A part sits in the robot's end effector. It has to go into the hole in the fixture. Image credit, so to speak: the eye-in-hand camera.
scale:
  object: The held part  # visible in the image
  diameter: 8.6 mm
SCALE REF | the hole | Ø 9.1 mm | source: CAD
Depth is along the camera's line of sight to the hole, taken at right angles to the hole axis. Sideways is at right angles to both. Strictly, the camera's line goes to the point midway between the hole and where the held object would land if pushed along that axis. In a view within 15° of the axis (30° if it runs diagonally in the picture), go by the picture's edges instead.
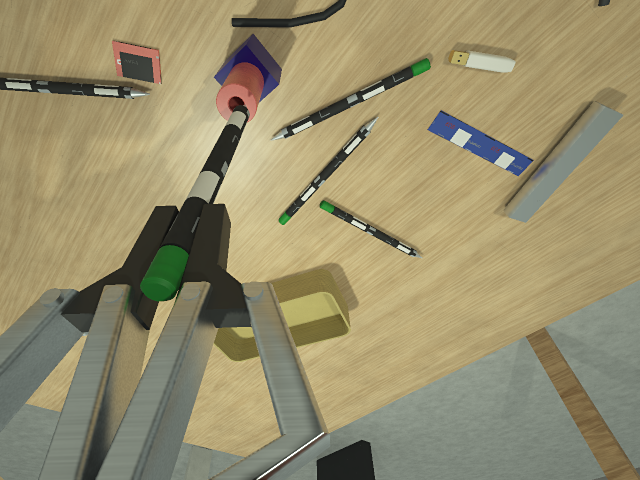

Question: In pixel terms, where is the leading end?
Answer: (245, 105)
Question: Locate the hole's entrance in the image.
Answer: (236, 104)
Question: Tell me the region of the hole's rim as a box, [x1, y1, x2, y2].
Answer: [228, 96, 244, 112]
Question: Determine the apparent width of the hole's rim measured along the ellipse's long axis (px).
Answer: 17
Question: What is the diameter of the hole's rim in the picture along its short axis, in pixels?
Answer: 15
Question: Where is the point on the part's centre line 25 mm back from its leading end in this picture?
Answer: (237, 121)
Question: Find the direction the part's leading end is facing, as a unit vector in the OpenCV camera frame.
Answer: [-0.01, -0.63, 0.78]
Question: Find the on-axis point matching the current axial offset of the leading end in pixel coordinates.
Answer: (235, 108)
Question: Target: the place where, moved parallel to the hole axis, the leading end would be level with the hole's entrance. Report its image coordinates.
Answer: (246, 102)
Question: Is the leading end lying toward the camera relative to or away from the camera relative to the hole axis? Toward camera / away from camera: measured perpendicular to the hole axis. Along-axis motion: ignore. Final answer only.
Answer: Toward
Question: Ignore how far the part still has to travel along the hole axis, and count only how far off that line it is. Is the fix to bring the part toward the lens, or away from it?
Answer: Away from the lens, 4.3 mm.
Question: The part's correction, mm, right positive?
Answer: -4.5 mm
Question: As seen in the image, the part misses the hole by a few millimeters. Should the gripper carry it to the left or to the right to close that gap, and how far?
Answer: To the left, 4.5 mm
